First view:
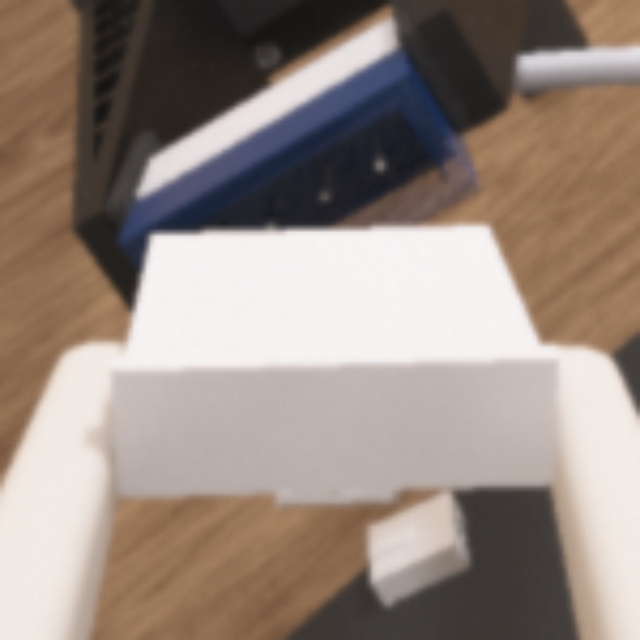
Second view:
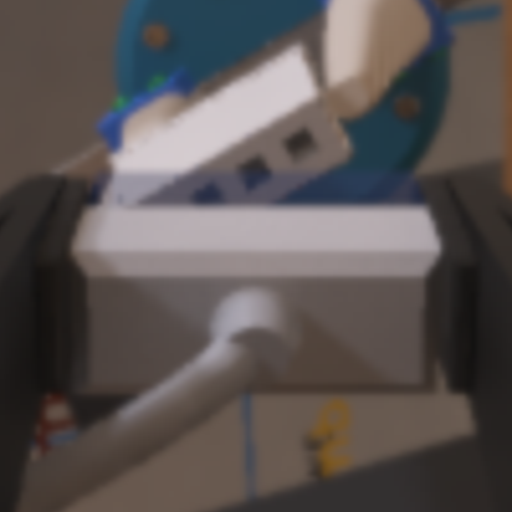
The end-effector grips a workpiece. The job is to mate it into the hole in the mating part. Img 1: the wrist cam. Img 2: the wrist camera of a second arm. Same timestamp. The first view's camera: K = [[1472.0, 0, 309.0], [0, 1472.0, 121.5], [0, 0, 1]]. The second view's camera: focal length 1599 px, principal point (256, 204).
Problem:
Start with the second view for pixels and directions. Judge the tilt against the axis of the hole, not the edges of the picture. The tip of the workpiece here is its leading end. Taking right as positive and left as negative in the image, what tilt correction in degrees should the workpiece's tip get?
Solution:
-3°
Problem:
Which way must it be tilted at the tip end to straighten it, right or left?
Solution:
left
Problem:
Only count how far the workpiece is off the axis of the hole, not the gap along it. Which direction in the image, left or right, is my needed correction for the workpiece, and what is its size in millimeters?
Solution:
Right, 2.7 mm
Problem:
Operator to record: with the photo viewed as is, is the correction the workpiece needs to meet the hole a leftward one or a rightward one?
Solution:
Rightward
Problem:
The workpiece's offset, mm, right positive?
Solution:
-2.7 mm
